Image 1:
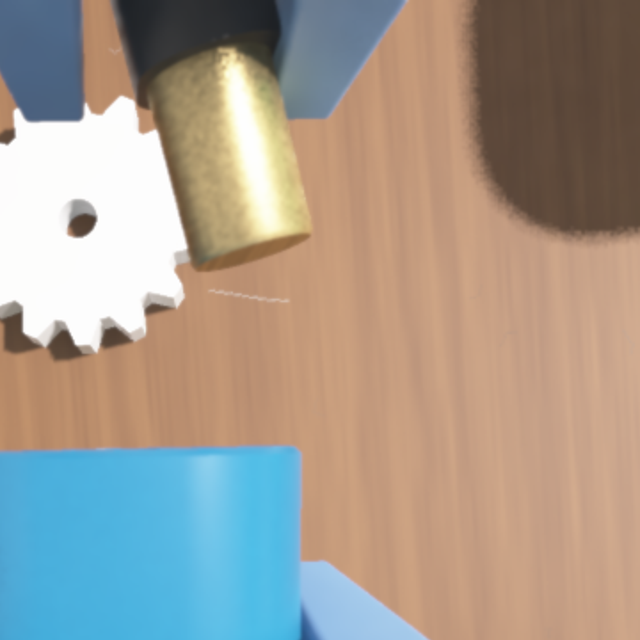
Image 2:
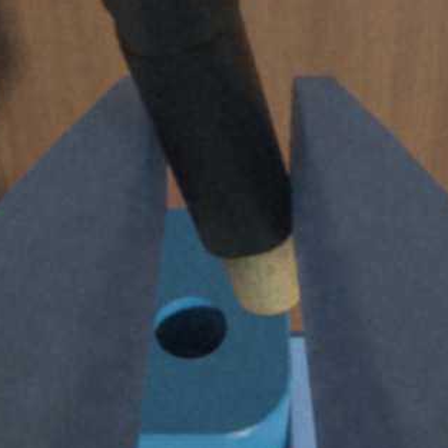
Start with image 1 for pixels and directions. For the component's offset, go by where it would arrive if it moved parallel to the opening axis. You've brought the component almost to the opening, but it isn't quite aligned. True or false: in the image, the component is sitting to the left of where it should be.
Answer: False

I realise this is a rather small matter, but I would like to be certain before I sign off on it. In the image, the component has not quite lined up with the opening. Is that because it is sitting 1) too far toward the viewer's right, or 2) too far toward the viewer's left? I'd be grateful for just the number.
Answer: 1

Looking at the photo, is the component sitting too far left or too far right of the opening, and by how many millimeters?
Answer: Too far right, 9 mm

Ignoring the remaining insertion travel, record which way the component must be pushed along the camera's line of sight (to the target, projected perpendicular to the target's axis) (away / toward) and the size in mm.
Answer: Away, 2 mm

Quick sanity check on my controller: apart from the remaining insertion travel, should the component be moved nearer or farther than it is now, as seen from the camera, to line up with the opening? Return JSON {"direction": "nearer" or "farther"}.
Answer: {"direction": "farther"}

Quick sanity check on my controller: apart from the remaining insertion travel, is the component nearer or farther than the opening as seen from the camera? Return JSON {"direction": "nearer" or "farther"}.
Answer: {"direction": "nearer"}

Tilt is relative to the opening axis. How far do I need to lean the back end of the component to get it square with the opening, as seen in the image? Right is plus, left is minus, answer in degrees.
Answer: 14°

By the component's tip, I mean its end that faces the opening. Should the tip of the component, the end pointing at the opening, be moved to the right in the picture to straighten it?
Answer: No

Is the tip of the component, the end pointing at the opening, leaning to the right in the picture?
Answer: Yes
